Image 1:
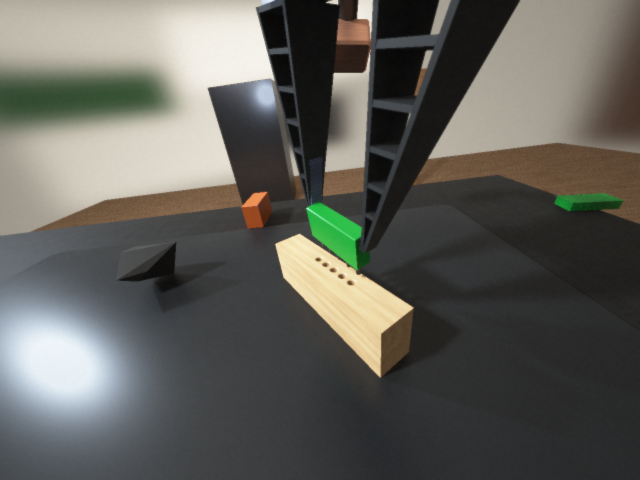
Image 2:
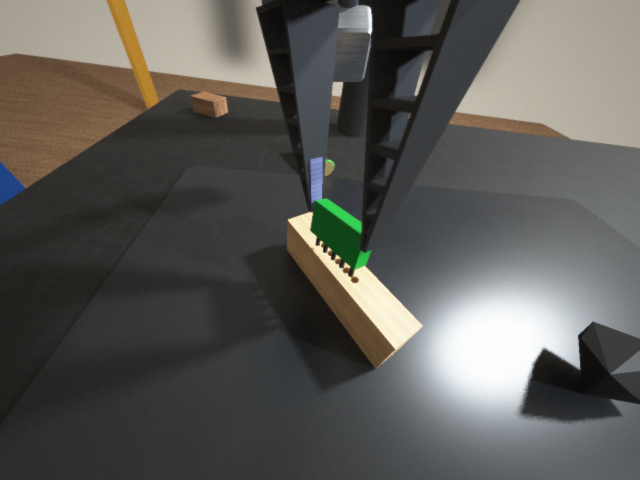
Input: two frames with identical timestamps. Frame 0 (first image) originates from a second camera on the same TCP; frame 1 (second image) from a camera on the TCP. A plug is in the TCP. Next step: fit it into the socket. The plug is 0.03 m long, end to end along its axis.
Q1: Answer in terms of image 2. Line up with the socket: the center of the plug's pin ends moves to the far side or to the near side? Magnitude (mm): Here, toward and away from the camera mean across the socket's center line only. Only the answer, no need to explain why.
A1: Far side, 4 mm

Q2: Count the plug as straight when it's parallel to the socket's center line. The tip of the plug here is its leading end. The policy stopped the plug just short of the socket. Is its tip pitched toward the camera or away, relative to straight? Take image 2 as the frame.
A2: Its tip is pitched toward the camera.
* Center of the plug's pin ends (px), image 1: (340, 258)
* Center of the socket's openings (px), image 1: (334, 269)
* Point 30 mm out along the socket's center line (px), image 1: (329, 225)
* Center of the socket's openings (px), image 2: (338, 261)
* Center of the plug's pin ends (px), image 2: (332, 259)
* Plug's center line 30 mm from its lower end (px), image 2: (343, 215)
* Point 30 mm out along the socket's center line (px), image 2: (347, 226)
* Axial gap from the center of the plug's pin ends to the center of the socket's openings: 6 mm
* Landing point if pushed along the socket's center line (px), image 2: (331, 264)
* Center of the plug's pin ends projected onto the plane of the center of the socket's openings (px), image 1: (340, 265)

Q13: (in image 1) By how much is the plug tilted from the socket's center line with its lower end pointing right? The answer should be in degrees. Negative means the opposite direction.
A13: 2

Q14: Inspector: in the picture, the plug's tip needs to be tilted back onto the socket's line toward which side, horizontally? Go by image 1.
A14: Left
